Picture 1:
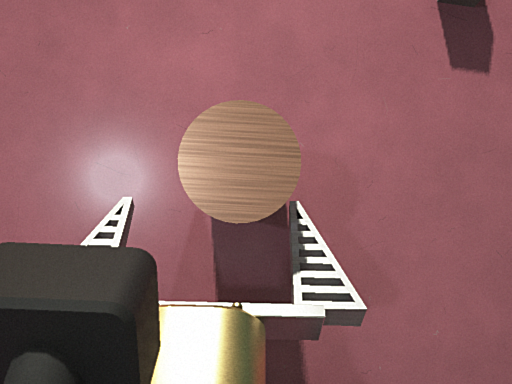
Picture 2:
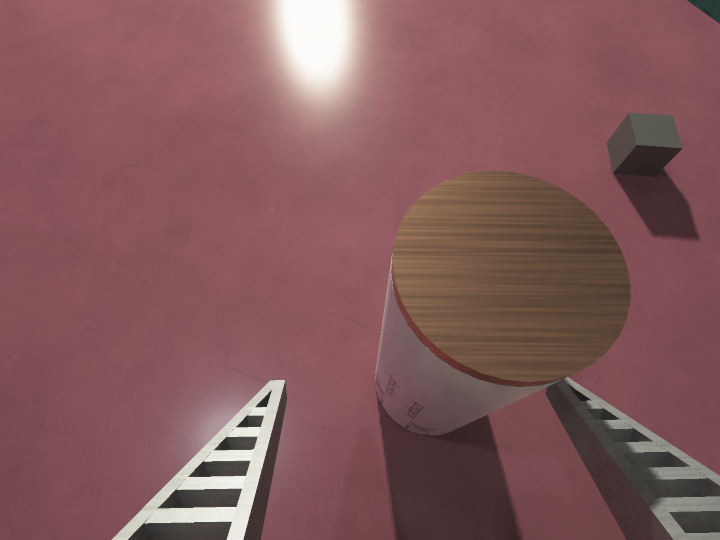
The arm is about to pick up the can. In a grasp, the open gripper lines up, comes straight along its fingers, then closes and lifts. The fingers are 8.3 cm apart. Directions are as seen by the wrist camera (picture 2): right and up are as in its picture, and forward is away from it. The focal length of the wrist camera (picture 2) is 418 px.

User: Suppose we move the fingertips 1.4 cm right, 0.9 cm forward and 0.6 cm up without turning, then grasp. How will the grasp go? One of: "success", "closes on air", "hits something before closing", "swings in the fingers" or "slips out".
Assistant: success

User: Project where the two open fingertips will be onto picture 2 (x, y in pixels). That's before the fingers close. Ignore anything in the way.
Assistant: (333, 365) and (578, 360)

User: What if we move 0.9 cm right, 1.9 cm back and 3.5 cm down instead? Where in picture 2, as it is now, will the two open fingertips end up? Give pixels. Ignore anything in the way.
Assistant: (305, 539) and (610, 533)

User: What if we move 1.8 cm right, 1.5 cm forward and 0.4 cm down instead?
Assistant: (343, 389) and (577, 384)

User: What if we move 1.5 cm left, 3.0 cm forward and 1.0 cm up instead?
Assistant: (260, 342) and (474, 338)

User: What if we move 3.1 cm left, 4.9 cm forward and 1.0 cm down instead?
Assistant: (234, 379) and (425, 375)
